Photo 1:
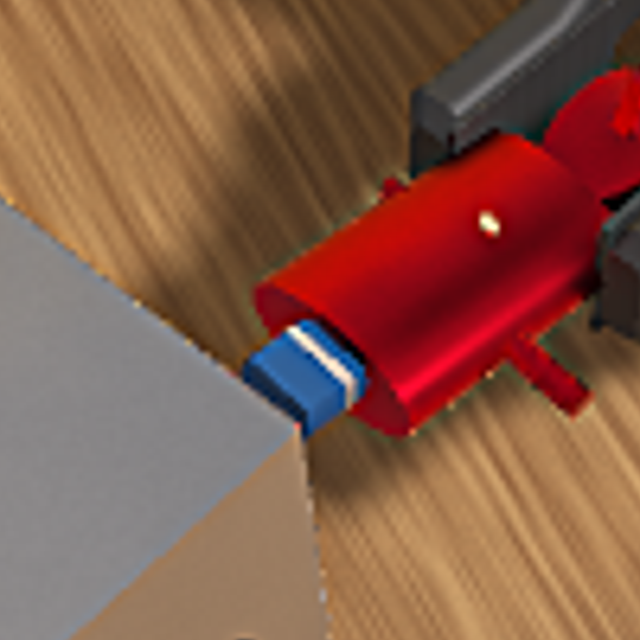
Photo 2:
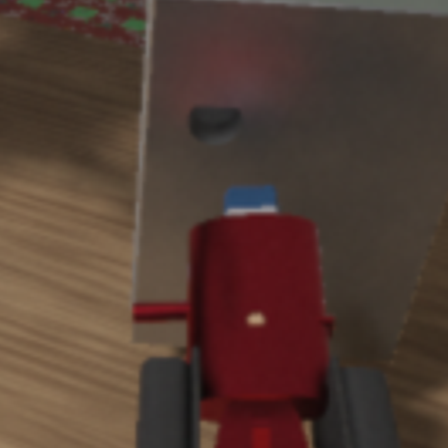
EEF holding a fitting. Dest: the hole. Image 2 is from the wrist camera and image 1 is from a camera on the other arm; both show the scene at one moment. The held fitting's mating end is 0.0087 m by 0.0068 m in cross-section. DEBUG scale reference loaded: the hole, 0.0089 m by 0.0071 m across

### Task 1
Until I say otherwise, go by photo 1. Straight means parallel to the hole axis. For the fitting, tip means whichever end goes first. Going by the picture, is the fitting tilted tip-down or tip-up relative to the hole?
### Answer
tip-up

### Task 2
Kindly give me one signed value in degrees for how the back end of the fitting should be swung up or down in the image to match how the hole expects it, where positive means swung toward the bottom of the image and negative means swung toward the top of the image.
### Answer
-5°

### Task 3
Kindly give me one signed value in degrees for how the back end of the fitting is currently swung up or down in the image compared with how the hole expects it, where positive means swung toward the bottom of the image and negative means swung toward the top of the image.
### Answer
+5°

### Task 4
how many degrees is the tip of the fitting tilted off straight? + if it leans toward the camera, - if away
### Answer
+12°

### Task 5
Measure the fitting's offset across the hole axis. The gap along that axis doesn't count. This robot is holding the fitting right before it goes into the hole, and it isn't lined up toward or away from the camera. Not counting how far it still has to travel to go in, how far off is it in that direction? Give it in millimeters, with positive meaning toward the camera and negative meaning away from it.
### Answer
-9.0 mm

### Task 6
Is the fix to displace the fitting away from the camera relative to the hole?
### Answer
No
